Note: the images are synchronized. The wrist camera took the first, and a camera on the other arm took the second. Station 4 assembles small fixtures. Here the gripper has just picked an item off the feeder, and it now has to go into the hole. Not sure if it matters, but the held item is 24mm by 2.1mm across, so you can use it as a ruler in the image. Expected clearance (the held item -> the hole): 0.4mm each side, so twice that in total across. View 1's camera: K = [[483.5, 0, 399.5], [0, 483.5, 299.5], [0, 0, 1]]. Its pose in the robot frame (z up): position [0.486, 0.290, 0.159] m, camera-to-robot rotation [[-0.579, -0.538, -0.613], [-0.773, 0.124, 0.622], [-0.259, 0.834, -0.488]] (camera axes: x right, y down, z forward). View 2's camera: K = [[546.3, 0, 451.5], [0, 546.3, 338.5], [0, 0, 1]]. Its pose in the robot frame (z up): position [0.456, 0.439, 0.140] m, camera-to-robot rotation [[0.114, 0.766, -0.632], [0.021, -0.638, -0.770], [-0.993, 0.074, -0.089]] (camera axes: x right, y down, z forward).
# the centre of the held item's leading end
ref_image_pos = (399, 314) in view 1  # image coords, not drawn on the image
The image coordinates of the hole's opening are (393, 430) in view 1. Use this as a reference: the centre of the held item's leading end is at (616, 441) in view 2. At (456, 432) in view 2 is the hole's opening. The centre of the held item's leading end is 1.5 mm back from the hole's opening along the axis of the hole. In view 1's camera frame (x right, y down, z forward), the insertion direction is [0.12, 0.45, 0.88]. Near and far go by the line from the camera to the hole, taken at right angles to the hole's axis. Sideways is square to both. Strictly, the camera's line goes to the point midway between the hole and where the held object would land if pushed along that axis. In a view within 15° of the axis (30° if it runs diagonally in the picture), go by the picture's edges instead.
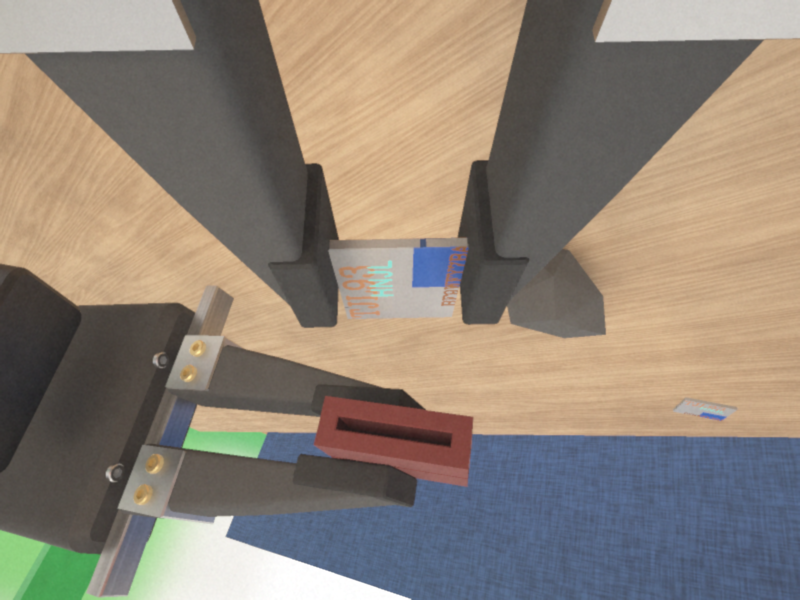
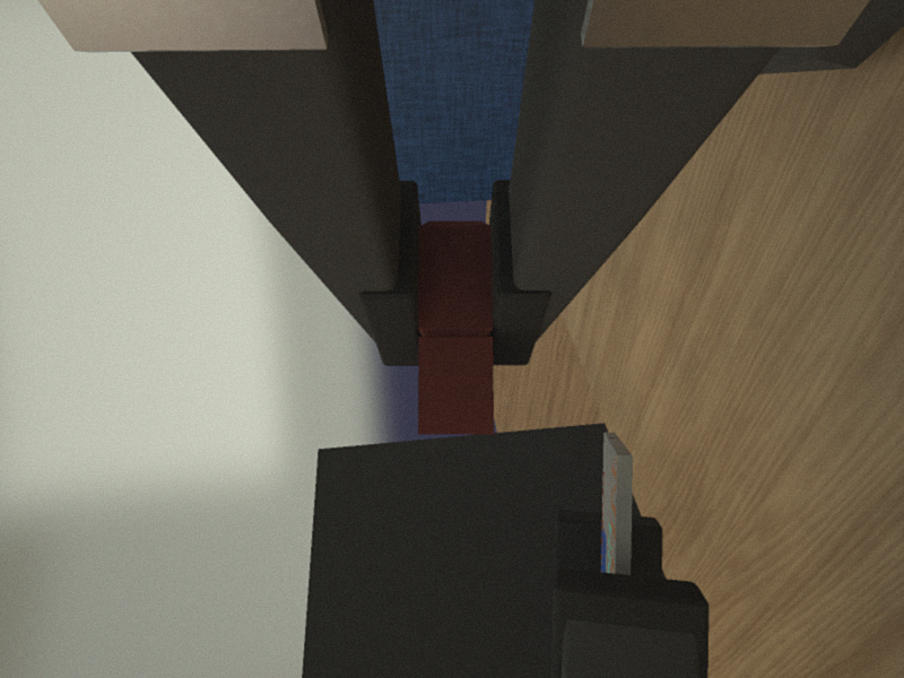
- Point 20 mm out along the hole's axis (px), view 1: (377, 406)
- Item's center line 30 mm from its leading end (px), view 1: (398, 249)
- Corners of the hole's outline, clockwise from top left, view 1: (338, 416), (452, 432), (450, 446), (335, 429)
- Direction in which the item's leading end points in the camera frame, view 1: [0.01, 0.41, 0.91]
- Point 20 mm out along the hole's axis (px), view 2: (456, 556)
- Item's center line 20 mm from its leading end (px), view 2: (613, 565)
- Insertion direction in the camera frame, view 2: [0.00, -0.99, 0.15]
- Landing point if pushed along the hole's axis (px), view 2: (616, 432)
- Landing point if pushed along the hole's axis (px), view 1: (400, 316)
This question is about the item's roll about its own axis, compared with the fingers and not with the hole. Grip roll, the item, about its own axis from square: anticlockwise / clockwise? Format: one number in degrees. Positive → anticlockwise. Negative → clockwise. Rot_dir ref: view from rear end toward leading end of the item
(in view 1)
0
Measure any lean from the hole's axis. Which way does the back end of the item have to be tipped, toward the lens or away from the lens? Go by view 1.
Away from the lens
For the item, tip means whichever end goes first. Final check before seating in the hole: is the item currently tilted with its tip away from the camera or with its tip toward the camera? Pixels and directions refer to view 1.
It is tilted with its tip 5° away from the camera.
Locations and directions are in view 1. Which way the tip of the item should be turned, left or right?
It should be turned to the right.
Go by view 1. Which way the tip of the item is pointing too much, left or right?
It points too much to the left.
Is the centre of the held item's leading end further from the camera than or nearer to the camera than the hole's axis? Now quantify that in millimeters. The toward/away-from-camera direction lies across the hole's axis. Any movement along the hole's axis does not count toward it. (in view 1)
Further, 24 mm
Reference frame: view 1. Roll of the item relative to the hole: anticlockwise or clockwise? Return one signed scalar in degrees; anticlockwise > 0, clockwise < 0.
11
